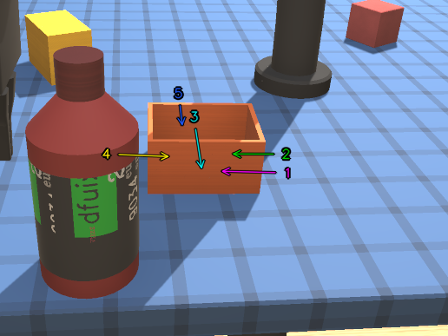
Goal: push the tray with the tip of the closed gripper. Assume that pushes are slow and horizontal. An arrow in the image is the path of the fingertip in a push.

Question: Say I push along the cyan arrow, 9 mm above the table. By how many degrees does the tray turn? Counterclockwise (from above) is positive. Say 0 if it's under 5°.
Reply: 0
